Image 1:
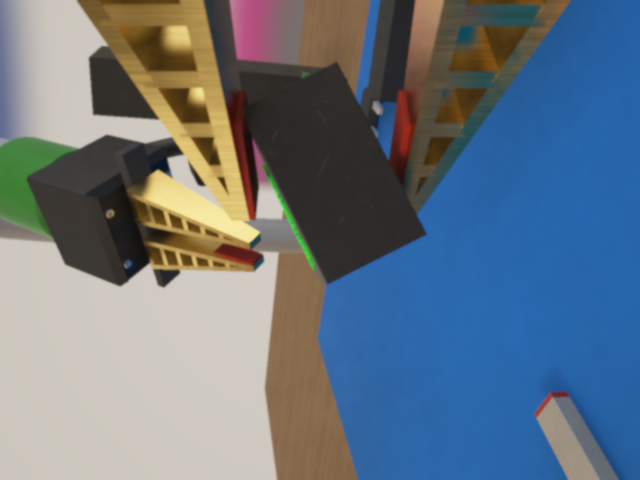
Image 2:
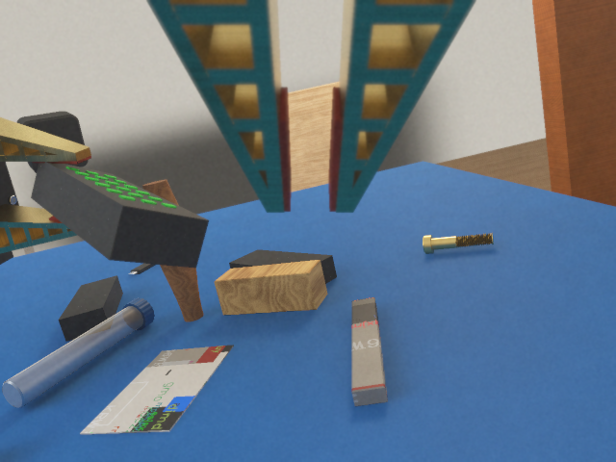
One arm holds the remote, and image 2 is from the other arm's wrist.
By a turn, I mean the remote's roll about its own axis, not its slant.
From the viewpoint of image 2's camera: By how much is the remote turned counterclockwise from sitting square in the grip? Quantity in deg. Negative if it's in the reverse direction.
-27
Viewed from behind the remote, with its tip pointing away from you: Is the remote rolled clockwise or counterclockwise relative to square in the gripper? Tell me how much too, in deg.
27° counterclockwise
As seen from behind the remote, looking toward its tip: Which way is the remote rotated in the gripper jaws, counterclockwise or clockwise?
counterclockwise
